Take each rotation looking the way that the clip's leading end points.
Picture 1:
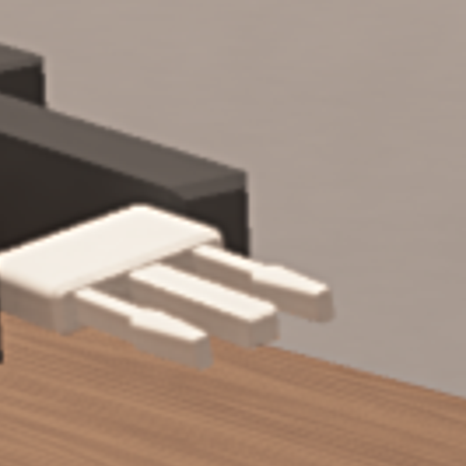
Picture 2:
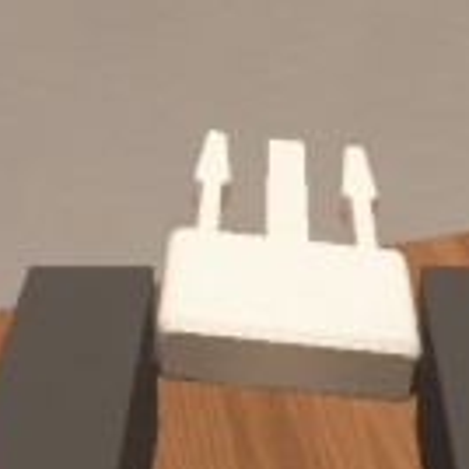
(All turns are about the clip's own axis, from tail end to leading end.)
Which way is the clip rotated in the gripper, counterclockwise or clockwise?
Clockwise
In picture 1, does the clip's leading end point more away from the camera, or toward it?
Toward
